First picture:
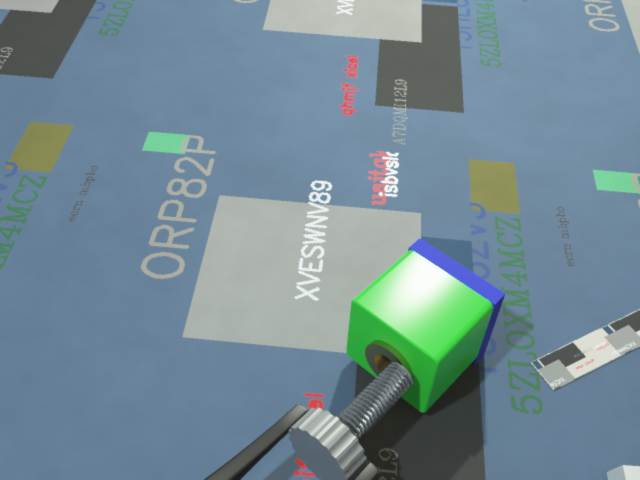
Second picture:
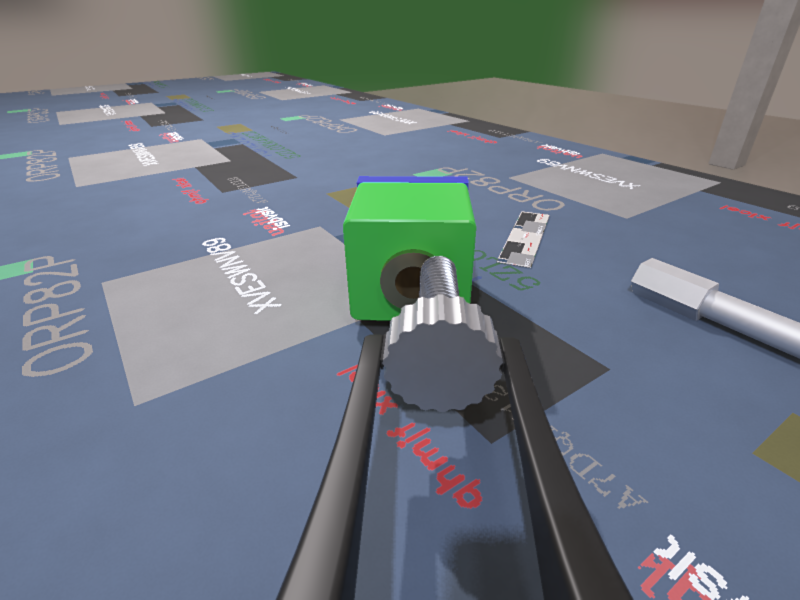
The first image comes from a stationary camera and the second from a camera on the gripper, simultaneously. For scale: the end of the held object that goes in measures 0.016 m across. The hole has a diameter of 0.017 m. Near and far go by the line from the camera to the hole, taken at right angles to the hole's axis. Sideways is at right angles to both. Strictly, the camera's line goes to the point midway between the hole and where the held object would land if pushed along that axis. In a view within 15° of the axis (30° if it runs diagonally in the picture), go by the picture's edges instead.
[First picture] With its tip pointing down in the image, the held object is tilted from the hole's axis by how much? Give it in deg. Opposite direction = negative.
0.0

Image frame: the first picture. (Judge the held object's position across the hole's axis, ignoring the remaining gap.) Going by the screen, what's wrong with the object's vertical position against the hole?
It's low

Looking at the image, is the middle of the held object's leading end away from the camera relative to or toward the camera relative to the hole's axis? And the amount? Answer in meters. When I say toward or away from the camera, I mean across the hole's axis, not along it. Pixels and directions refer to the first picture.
0.0105 m toward

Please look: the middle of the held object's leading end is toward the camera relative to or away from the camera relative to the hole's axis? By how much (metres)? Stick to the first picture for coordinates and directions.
0.0105 m toward
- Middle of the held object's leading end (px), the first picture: (401, 373)
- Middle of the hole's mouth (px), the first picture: (386, 366)
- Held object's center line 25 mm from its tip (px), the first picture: (371, 404)
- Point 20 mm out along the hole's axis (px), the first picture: (362, 390)
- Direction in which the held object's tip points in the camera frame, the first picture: [0.68, -0.53, 0.51]
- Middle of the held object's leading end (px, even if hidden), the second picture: (438, 270)
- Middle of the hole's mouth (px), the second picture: (413, 282)
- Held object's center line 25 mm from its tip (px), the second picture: (439, 301)
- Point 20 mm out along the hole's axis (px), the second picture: (412, 307)
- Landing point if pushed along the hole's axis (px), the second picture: (438, 268)
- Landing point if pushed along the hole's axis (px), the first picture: (404, 371)

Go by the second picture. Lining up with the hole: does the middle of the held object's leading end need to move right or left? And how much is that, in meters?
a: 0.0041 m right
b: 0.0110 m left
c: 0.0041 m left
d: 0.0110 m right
b

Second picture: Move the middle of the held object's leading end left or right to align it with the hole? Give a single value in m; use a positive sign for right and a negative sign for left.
-0.0110
